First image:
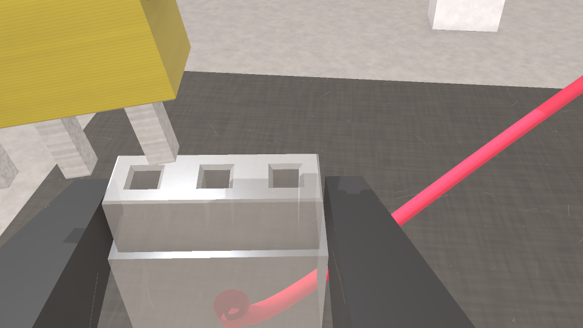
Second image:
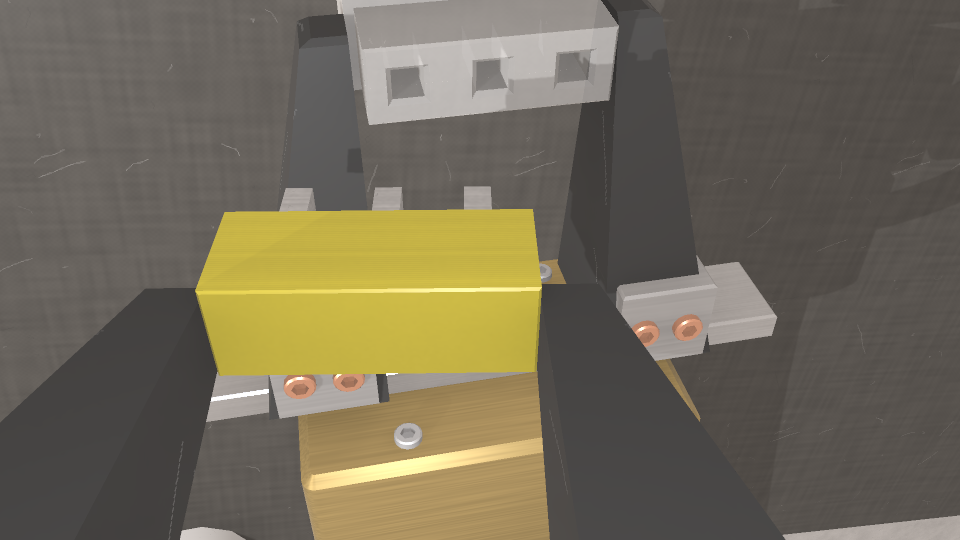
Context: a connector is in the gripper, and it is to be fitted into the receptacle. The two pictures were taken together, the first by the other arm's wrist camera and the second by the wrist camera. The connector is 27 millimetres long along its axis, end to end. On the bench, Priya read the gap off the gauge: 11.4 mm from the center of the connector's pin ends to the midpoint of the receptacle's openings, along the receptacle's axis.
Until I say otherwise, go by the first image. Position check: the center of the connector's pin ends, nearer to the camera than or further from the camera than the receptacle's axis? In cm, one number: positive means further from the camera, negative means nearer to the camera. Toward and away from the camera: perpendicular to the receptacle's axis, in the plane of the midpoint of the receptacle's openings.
-0.46
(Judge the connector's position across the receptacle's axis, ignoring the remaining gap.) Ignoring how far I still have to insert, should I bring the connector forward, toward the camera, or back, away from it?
I should bring it back.
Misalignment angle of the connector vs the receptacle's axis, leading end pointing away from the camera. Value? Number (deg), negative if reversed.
-7
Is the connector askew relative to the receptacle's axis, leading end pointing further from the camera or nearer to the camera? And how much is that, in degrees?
7 degrees nearer
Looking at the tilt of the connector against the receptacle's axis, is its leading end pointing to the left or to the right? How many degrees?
9 degrees right
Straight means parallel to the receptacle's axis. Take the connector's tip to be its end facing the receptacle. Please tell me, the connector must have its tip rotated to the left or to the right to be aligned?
To the left.
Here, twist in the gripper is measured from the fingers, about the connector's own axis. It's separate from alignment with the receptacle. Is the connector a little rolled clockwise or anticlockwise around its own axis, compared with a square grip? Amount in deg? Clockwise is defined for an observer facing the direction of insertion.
0 degrees
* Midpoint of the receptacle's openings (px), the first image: (215, 176)
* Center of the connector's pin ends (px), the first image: (82, 168)
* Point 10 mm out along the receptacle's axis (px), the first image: (210, 129)
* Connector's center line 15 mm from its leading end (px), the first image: (30, 74)
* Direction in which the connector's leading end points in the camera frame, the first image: [0.17, 0.77, 0.61]
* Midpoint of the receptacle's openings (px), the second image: (493, 77)
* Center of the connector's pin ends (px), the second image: (389, 198)
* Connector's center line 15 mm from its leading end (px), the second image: (381, 267)
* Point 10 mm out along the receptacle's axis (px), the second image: (509, 115)
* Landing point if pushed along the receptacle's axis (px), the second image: (379, 151)
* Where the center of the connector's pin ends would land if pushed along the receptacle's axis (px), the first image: (101, 222)
